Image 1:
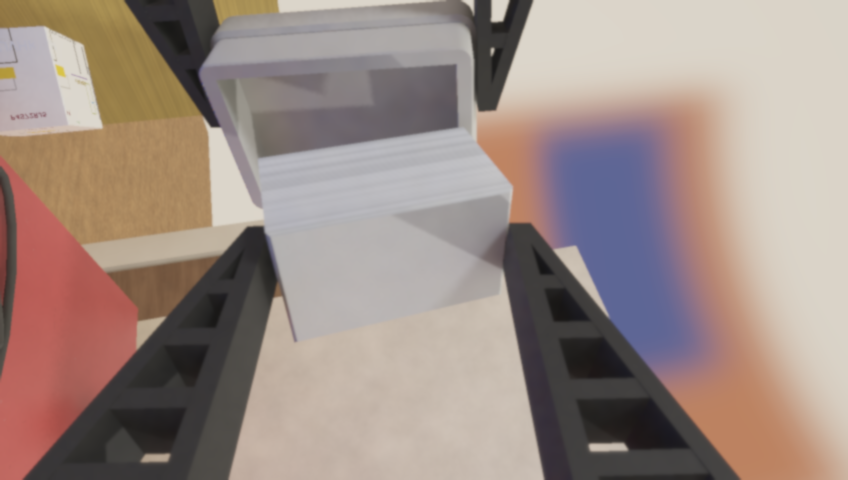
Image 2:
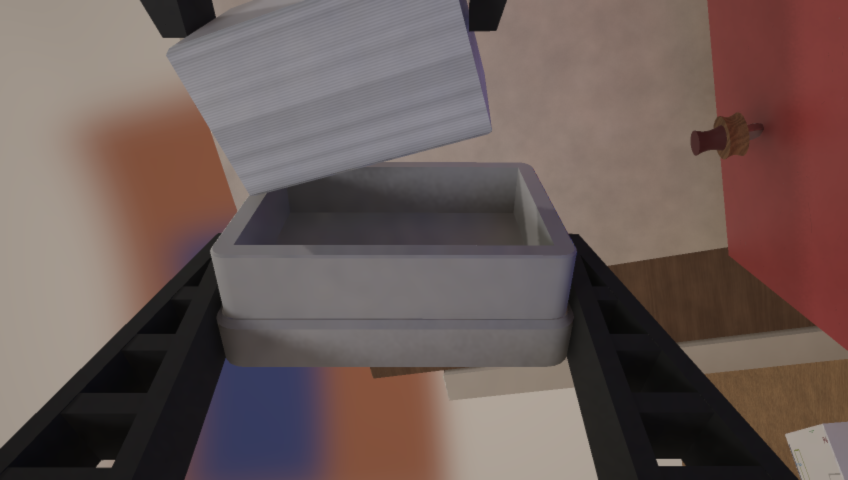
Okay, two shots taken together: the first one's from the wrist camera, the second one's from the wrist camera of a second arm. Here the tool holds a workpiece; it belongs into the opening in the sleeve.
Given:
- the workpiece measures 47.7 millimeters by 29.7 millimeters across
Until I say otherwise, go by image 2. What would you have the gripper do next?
Tilt the workpiece's back end 18 degrees right and 5 degrees to the far side, pivoting on its leading end. Roll it 5 degrees counterclockwise, as seen from its back end. Move the workpiece 4.2 mm right and 9.1 mm to the near side. Then slide it straight in.

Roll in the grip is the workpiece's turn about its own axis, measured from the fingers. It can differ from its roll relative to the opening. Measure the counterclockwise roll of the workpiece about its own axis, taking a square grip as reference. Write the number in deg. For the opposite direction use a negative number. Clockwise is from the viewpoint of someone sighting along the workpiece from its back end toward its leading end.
1

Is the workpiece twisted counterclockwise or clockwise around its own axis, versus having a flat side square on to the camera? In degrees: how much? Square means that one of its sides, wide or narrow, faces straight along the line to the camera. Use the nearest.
16 degrees clockwise
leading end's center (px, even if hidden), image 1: (369, 194)
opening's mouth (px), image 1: (349, 140)
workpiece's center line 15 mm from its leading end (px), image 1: (384, 229)
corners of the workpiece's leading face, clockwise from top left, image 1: (261, 159), (459, 129), (456, 223), (285, 256)
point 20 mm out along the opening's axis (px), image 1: (339, 192)
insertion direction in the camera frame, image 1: [0.01, -0.72, 0.70]
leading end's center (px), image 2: (375, 133)
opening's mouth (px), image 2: (398, 199)
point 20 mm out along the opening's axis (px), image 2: (396, 100)
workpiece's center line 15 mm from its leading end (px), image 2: (347, 63)
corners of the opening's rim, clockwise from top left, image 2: (283, 166), (518, 167), (554, 245), (233, 244)
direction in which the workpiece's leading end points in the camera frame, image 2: [0.30, 0.77, 0.56]
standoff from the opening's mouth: 10.9 mm
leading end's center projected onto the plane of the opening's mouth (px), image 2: (377, 182)
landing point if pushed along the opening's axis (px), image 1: (373, 167)

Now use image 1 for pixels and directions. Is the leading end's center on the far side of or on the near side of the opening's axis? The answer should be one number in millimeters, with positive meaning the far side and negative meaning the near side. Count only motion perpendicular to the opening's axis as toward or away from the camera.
7.1
